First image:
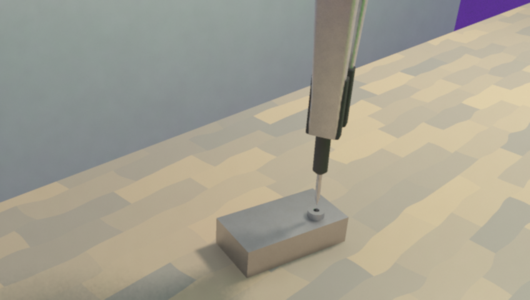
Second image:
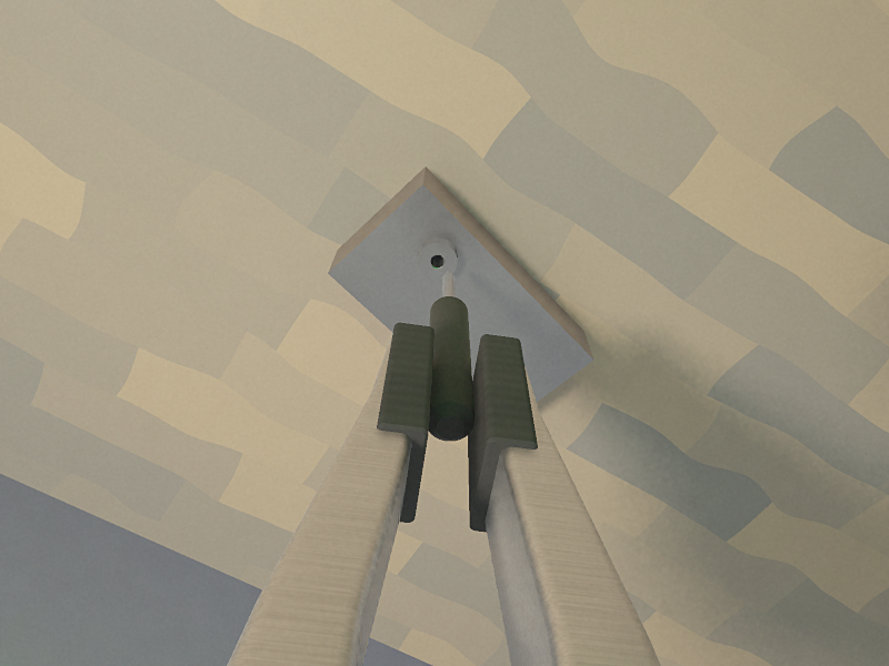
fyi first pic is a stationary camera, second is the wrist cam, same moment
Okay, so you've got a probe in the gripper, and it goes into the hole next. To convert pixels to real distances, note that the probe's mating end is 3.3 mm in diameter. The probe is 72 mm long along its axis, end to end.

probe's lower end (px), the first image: (316, 204)
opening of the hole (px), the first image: (316, 210)
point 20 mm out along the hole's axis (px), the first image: (319, 183)
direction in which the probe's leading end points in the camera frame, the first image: [-0.04, 0.87, 0.49]
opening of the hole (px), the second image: (437, 261)
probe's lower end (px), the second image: (448, 270)
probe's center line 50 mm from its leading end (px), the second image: (449, 366)
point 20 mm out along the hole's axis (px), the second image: (435, 291)
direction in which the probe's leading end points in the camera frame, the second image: [0.00, -0.48, 0.88]
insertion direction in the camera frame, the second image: [0.02, -0.46, 0.89]
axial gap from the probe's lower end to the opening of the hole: 6 mm
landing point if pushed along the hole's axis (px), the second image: (448, 262)
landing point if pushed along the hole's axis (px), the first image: (315, 212)
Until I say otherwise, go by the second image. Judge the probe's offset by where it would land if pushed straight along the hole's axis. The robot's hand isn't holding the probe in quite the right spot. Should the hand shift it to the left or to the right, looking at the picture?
It should shift it to the left.
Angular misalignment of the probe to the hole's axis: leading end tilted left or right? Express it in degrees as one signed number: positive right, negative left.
-1
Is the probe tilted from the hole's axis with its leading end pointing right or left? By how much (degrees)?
left, 1°
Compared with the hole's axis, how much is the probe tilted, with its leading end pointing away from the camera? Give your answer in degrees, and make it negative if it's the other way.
-1
